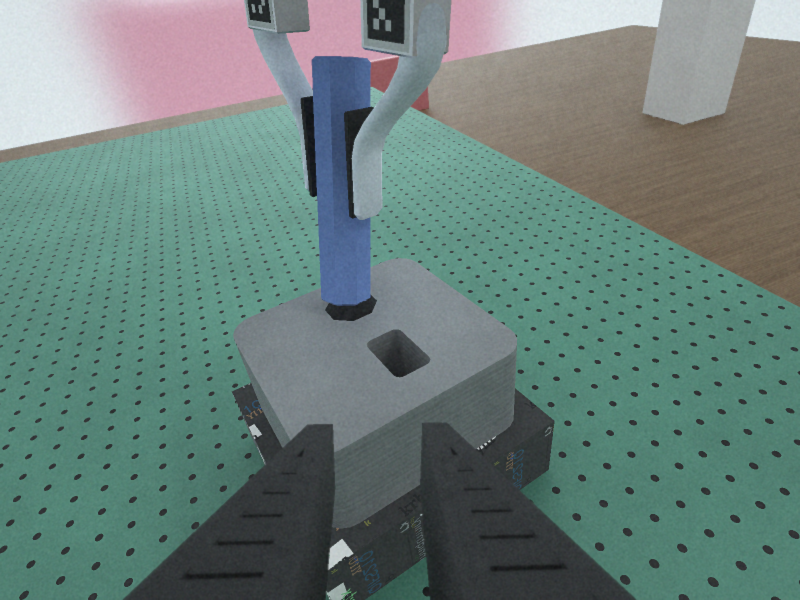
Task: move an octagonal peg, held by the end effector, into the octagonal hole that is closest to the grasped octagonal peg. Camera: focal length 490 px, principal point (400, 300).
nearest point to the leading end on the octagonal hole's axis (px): (350, 300)
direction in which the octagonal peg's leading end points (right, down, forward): [-0.03, 0.92, 0.39]
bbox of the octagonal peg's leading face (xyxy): [324, 289, 367, 305]
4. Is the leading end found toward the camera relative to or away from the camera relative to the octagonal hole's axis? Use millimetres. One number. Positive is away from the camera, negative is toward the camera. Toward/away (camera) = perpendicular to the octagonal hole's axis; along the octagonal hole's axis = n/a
2
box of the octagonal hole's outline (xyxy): [326, 291, 376, 320]
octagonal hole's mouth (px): (351, 305)
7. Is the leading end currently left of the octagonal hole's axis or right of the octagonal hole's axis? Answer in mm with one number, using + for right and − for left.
-1
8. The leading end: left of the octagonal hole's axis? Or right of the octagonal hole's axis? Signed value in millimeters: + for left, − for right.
1
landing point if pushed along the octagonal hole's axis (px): (346, 301)
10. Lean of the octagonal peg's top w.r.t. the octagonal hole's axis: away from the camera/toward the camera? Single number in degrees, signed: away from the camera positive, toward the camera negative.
11
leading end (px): (345, 297)
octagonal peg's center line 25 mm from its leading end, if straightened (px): (331, 229)
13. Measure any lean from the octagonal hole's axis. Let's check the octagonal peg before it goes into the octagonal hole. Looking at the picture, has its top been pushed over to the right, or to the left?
Right
